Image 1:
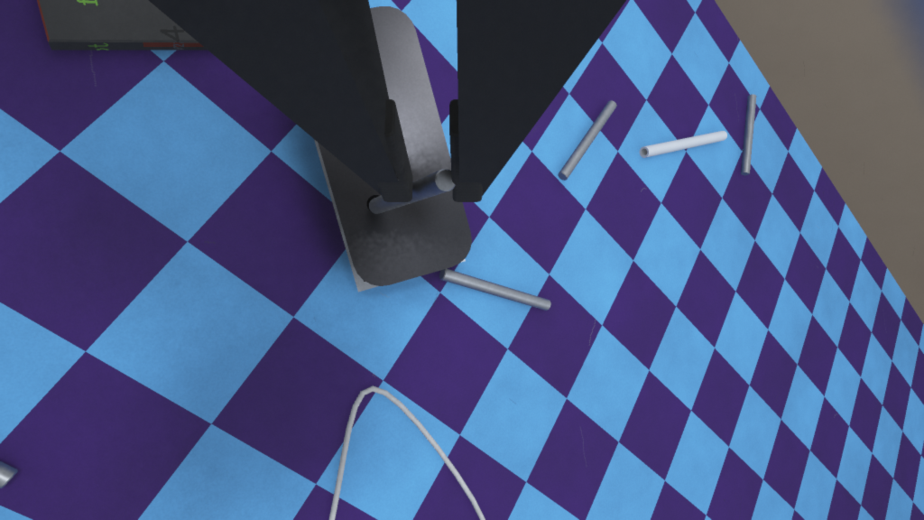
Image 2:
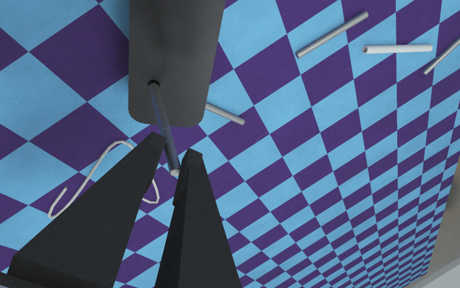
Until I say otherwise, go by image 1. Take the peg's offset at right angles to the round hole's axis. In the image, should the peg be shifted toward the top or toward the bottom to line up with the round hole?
Toward the top
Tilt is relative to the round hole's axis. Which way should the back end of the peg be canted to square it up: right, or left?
It should be canted left.
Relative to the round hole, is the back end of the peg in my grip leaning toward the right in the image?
Yes
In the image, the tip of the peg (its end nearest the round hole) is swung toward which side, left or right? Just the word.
left
